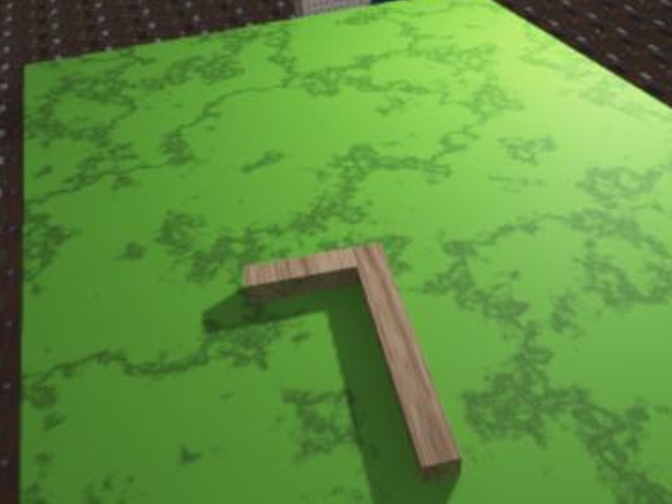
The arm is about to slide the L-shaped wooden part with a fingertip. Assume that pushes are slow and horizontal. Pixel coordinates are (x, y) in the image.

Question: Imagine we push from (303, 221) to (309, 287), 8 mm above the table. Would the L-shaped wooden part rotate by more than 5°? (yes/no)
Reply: yes
